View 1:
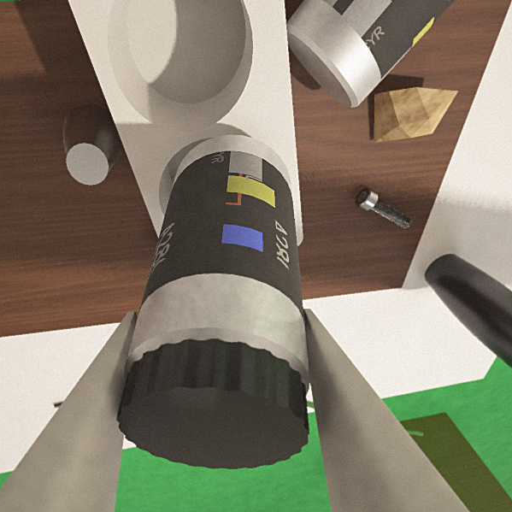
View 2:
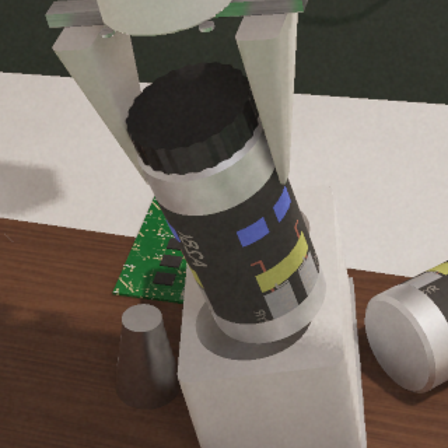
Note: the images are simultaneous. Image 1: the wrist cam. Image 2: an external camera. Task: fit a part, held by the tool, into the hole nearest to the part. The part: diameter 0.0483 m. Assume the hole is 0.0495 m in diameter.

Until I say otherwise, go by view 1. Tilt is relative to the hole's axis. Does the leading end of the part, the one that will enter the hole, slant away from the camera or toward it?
toward
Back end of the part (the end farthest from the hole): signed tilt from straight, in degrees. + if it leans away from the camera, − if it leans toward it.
6.7°
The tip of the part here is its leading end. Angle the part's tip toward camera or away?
away
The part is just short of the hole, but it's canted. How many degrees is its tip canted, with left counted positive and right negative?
-4.8°
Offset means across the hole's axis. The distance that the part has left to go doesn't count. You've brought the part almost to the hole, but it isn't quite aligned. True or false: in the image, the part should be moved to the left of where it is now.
True
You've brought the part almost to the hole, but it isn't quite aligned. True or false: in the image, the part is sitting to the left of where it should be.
False
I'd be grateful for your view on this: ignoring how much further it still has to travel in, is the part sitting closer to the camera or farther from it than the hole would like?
closer
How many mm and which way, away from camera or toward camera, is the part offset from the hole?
4.7 mm toward the camera.
